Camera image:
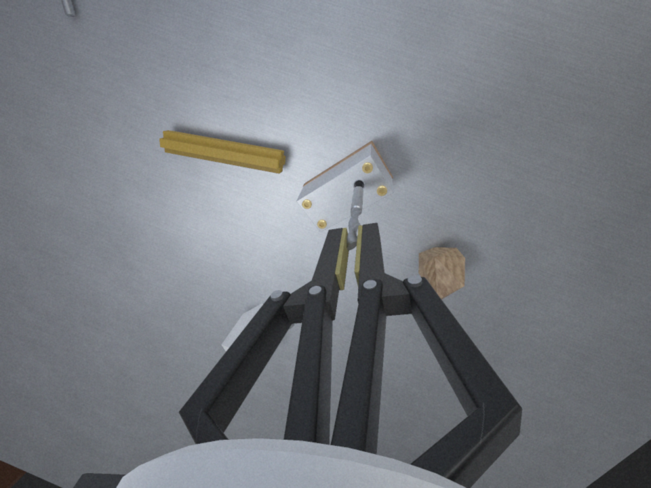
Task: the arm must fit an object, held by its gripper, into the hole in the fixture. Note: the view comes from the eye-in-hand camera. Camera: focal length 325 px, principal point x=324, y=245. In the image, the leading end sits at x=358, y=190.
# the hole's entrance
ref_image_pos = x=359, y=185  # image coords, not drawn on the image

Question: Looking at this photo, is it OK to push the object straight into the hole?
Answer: Yes. It's lined up and straight, so push it straight in.
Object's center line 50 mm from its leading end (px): x=354, y=229
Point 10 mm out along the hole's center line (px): x=358, y=191
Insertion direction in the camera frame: [0.13, -0.54, 0.83]
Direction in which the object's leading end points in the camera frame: [0.13, -0.53, 0.84]
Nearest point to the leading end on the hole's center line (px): x=358, y=190
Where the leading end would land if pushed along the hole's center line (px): x=359, y=185
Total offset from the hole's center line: 0 mm
